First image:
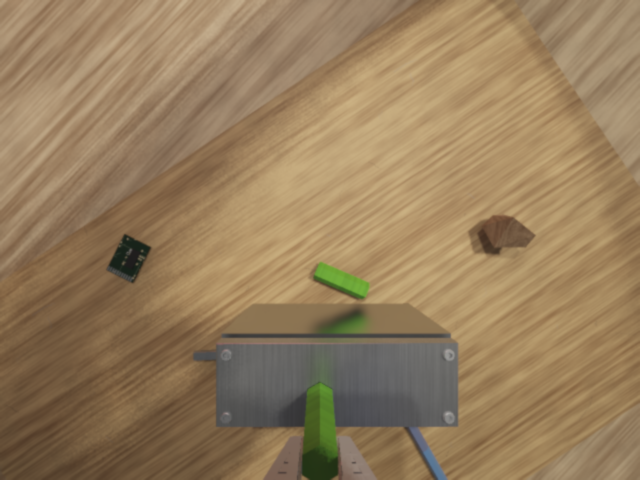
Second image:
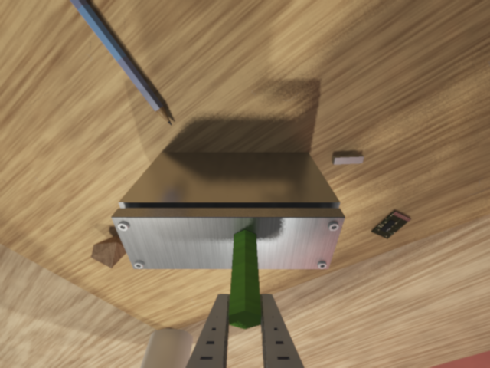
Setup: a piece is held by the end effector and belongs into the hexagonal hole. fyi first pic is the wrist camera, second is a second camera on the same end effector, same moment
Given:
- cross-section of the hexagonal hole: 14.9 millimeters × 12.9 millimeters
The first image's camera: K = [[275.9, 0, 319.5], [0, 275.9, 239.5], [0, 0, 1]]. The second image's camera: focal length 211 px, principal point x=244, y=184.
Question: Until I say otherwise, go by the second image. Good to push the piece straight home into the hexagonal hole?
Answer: Yes. It's lined up and straight, so slide it straight in.
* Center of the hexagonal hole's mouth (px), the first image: x=319, y=396
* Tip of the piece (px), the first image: x=319, y=396
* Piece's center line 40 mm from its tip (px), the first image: x=320, y=460
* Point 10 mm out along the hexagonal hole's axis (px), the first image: x=319, y=408
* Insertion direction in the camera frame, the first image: [0.00, 0.00, 1.00]
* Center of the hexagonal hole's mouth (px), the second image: x=245, y=238
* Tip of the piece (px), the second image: x=245, y=239
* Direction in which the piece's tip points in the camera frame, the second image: [0.00, -0.52, 0.85]
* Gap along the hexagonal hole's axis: 0.02 cm
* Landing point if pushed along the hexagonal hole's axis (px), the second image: x=245, y=238
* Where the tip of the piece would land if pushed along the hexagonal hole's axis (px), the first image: x=319, y=396
